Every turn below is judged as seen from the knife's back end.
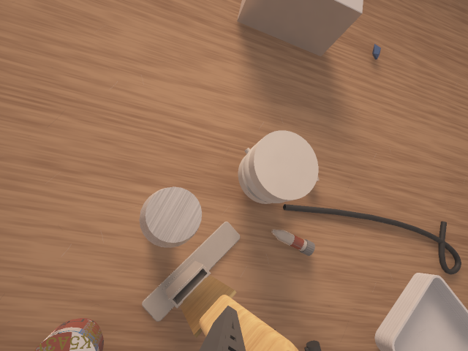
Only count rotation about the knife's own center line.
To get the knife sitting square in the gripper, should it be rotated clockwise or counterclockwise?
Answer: counterclockwise
